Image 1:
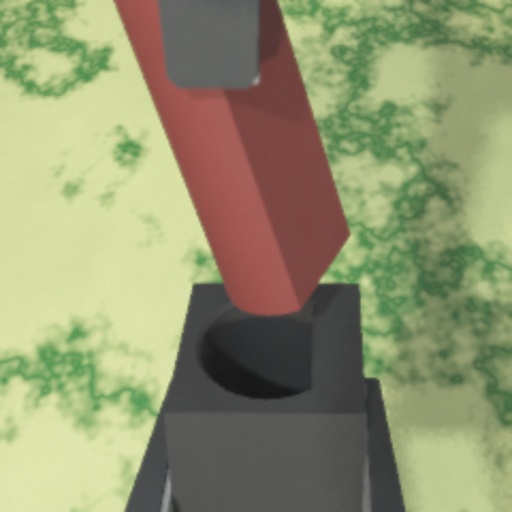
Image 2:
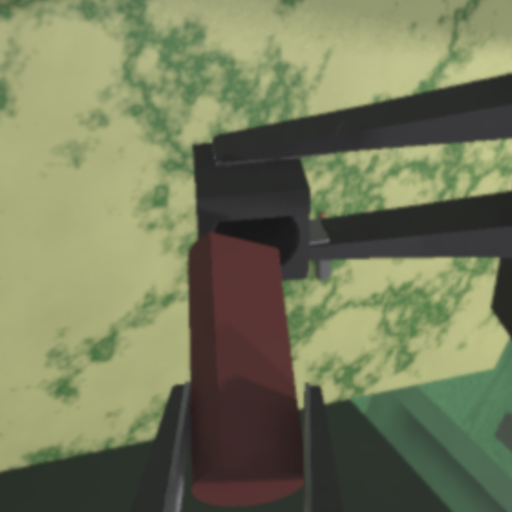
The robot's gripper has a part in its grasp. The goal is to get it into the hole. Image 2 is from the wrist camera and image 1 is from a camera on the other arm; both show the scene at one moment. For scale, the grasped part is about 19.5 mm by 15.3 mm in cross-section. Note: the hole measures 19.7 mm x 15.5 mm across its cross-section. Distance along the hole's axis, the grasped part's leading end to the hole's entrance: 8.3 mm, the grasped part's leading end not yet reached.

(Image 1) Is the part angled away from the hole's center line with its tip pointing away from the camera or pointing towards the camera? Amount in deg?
towards, 2.6 deg
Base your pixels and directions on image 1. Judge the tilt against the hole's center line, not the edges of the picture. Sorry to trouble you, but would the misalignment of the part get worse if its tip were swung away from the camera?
No
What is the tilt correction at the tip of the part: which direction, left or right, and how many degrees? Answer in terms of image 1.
Left, 15.8°
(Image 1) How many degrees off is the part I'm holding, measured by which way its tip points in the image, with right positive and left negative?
15.8°
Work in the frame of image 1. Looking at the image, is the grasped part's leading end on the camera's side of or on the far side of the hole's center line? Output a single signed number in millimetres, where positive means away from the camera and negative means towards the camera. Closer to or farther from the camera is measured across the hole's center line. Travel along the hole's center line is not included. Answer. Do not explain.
5
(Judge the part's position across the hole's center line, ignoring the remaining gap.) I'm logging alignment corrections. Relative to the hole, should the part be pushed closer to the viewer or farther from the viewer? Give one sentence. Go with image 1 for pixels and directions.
It should be pushed closer to the viewer.
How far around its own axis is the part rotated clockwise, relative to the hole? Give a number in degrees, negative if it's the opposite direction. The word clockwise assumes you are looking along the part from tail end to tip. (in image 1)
26.5
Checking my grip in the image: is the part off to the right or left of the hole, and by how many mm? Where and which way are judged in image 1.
Right, 3 mm
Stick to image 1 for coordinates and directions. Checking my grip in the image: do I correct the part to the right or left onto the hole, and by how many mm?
Left, 3 mm
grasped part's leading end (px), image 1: x=293, y=267
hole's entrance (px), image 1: x=271, y=341
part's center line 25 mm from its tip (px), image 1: x=239, y=112
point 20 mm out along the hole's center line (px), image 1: x=268, y=221
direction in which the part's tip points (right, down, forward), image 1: [0.26, 0.89, 0.38]
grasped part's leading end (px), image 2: x=233, y=255
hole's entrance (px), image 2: x=255, y=240
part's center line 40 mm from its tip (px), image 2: x=247, y=441
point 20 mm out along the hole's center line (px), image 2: x=266, y=299
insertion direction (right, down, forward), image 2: [-0.18, -0.47, 0.86]
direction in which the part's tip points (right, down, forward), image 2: [-0.13, -0.70, 0.71]
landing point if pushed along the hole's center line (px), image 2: x=229, y=232
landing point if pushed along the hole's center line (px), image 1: x=293, y=314
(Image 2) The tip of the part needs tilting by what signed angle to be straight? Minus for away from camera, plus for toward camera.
-15.7°
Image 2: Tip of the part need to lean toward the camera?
No
